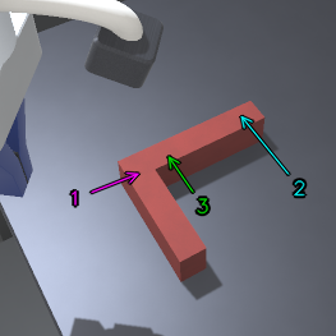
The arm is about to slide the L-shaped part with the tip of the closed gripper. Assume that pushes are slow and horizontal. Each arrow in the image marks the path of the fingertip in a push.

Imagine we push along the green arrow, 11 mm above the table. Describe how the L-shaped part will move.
It slides along with almost no turn.
